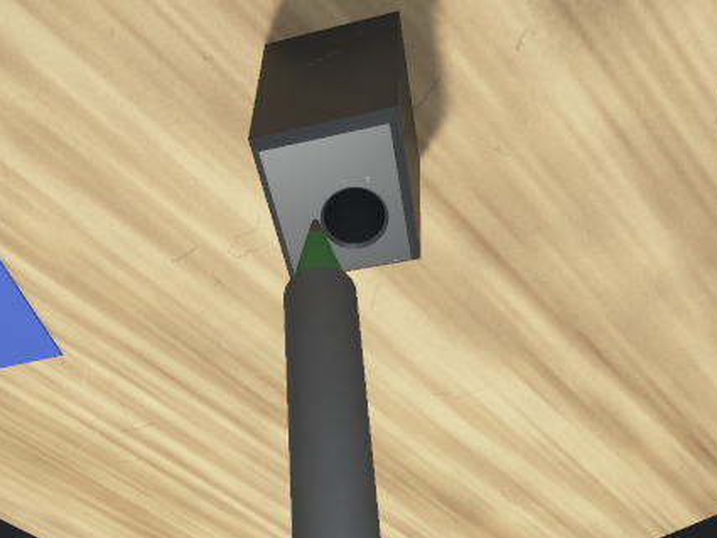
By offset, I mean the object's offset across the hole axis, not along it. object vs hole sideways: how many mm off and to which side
7.4 mm, left

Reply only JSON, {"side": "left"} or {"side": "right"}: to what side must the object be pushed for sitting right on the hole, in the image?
{"side": "right"}

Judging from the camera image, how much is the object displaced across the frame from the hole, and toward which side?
7.4 mm toward the left

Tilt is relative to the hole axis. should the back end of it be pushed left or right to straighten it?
left

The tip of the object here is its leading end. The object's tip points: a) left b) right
a

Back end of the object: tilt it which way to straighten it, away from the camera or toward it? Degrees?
Toward the camera, 2°

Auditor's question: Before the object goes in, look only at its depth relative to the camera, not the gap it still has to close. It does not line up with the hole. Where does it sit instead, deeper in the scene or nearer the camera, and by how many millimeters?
Nearer the camera, 22.9 mm
